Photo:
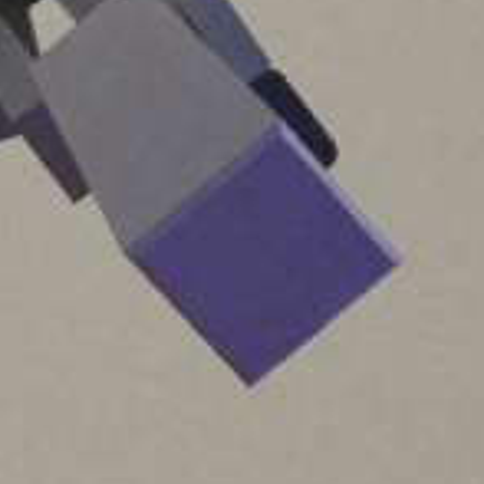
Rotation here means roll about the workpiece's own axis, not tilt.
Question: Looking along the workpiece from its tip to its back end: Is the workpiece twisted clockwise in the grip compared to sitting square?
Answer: no
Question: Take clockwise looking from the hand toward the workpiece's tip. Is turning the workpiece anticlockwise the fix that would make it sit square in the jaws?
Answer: yes
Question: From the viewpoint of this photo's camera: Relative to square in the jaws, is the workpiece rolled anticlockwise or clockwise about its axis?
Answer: anticlockwise
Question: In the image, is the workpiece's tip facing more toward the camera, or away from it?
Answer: toward
